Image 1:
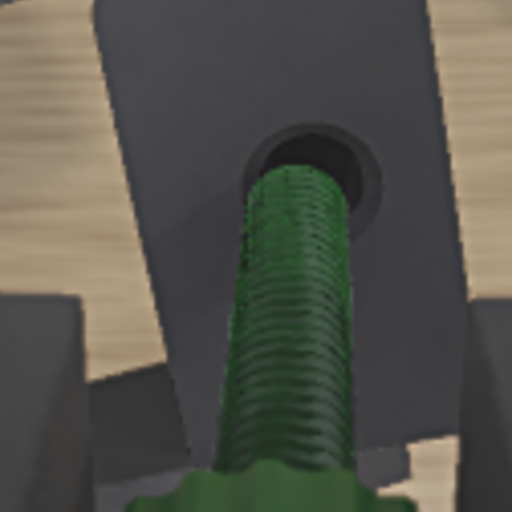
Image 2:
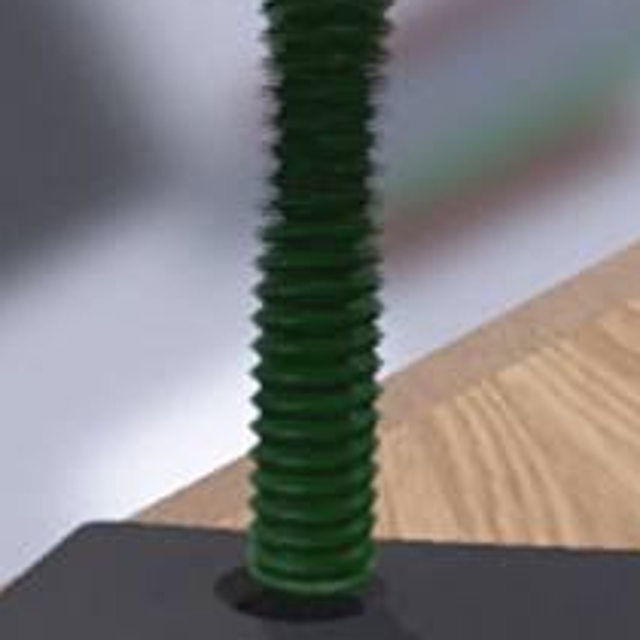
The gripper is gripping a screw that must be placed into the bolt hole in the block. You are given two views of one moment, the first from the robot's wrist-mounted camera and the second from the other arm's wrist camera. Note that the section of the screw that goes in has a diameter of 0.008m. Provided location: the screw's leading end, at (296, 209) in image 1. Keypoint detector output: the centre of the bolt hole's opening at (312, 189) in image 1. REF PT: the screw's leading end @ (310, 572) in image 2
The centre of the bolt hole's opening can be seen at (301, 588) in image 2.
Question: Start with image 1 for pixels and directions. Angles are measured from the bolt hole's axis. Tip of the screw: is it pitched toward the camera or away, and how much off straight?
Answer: Toward, 2°

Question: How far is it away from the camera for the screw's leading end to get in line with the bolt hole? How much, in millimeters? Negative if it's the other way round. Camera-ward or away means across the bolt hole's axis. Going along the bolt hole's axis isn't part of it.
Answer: -1

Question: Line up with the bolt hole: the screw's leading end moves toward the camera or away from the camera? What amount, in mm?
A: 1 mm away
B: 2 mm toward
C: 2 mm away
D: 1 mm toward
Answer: D

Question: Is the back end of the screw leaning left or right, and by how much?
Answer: Left, 2°

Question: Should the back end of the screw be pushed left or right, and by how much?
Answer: Right, 2°
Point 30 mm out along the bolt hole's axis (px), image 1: (322, 381)
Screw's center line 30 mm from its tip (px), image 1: (286, 422)
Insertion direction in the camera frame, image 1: [0.01, -0.23, 0.97]
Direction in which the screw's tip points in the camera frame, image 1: [0.04, -0.26, 0.97]
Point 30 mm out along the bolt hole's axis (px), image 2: (306, 96)
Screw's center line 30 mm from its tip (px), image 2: (325, 65)
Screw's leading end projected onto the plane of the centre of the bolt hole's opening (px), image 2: (310, 597)
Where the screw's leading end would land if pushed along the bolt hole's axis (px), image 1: (296, 201)
